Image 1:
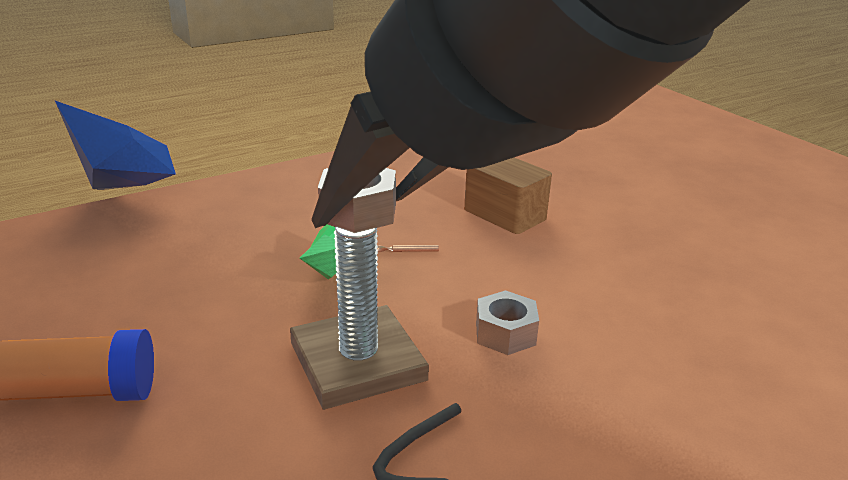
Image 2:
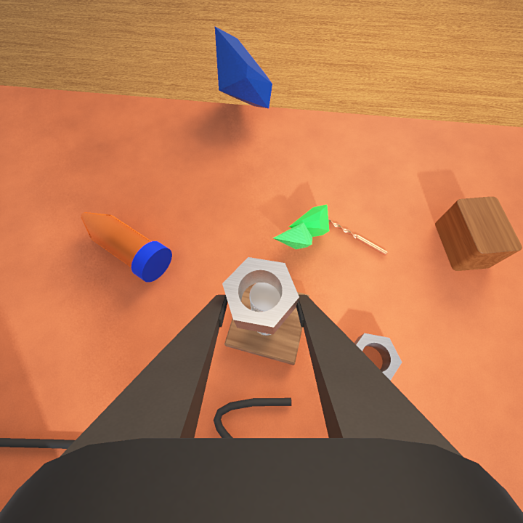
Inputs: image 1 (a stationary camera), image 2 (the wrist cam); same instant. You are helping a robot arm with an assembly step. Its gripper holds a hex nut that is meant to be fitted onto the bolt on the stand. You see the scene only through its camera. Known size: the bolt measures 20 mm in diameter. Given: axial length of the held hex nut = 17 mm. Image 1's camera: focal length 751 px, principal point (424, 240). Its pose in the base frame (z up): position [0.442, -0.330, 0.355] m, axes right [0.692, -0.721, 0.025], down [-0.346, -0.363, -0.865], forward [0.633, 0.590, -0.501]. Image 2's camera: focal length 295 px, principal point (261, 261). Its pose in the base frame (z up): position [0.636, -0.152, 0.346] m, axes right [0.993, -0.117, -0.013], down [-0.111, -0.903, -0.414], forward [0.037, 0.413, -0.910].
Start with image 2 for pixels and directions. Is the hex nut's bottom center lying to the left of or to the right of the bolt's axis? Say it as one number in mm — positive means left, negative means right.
3
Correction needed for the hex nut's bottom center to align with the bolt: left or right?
Right
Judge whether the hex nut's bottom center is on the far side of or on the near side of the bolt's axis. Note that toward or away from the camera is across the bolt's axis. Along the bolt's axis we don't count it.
Near side
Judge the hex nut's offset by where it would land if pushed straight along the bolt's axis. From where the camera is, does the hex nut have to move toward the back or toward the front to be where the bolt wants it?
back
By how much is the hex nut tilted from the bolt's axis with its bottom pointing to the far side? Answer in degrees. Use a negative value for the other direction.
0
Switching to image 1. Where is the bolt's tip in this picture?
(355, 226)
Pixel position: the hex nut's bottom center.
(359, 213)
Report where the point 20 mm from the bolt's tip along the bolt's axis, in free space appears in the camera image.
(354, 187)
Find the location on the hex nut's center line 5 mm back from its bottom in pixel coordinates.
(358, 203)
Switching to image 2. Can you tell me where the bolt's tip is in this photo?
(266, 294)
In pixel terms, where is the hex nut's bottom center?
(261, 301)
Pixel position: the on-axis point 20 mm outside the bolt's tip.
(266, 282)
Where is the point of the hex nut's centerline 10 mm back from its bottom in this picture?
(260, 295)
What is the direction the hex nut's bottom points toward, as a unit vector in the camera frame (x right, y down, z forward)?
[0.03, 0.42, 0.91]
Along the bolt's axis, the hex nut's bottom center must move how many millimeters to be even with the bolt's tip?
10 mm
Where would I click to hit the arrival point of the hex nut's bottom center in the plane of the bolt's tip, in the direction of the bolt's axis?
(261, 306)
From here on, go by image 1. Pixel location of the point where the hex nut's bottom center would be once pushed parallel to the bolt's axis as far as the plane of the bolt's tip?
(359, 233)
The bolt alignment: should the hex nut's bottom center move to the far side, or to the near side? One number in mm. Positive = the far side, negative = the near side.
7
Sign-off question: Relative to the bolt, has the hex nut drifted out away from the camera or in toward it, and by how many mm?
In toward the camera, 7 mm
